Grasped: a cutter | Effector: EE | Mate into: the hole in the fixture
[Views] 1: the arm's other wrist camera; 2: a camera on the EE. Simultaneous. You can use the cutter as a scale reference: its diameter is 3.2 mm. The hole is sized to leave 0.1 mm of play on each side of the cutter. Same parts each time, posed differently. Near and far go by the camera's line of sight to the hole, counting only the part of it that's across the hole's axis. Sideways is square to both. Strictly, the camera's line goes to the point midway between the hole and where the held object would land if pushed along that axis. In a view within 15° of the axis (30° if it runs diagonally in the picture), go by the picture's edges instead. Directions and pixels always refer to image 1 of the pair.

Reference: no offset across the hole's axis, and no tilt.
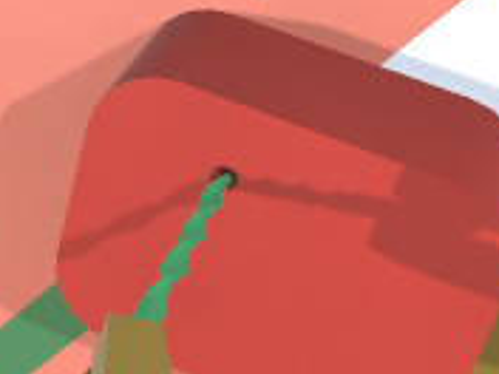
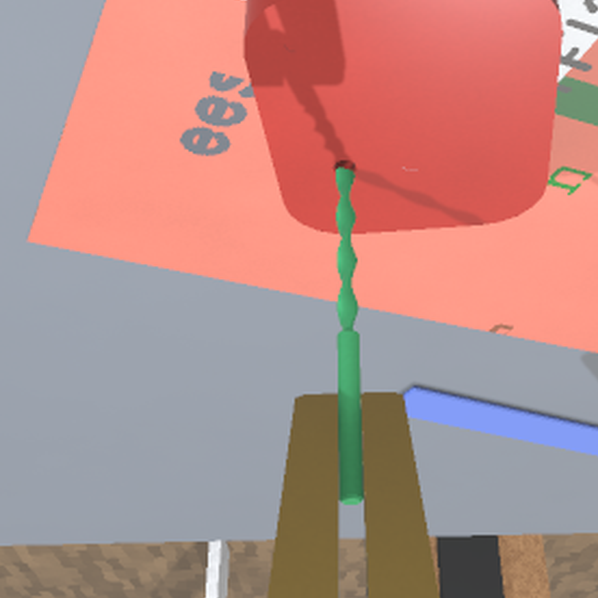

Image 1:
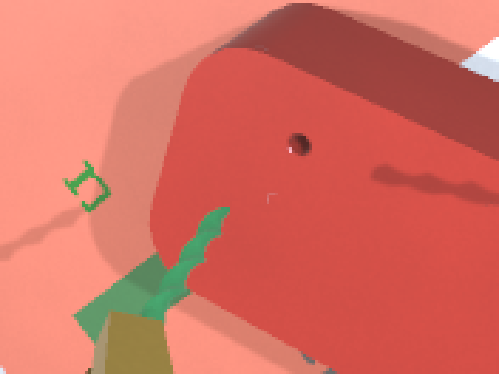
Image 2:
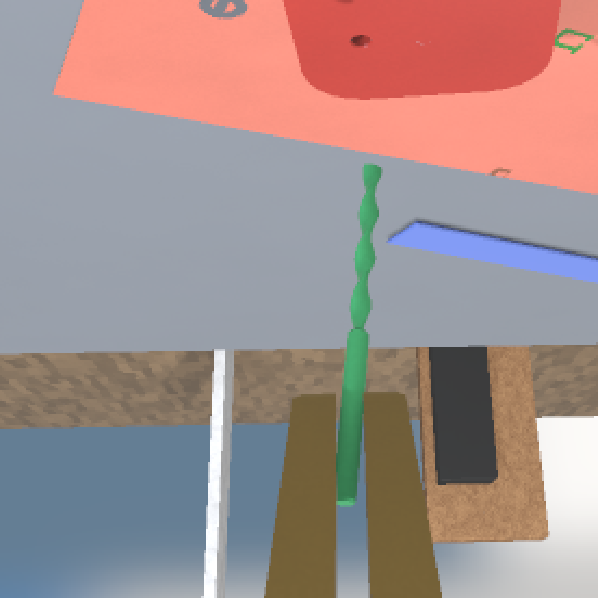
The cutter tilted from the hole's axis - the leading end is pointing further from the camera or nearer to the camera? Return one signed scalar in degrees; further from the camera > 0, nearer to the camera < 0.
+8.5
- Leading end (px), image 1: (221, 213)
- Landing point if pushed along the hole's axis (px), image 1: (289, 148)

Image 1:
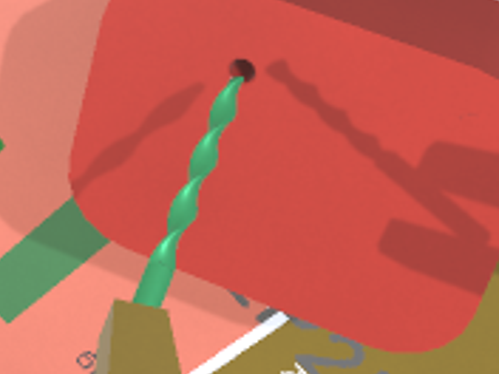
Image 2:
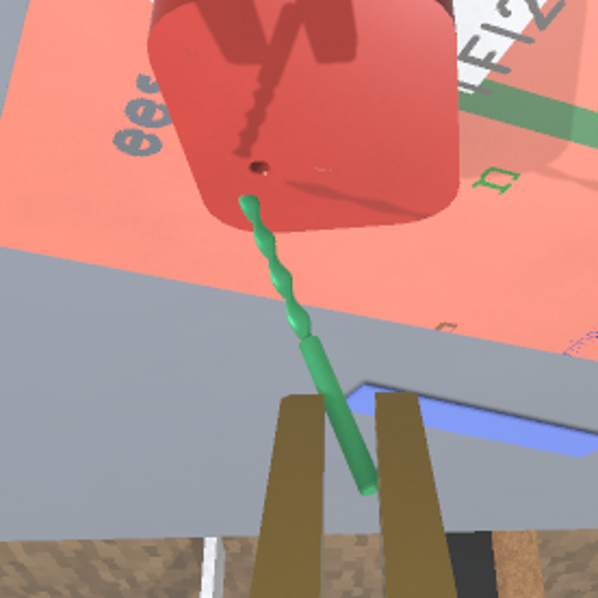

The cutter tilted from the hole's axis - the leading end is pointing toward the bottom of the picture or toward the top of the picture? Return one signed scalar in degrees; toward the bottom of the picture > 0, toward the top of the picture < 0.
-21.2
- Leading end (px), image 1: (235, 82)
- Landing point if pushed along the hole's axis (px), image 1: (248, 61)
